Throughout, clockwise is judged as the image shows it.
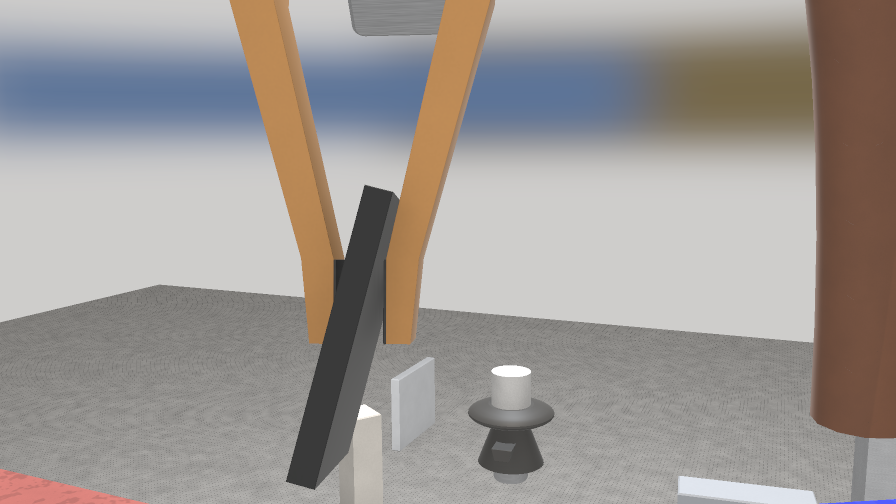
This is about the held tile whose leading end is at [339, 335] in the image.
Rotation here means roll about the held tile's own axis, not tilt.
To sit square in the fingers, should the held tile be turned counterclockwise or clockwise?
Counterclockwise
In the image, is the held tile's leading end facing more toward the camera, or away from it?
Toward
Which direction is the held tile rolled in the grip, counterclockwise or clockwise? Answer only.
Clockwise
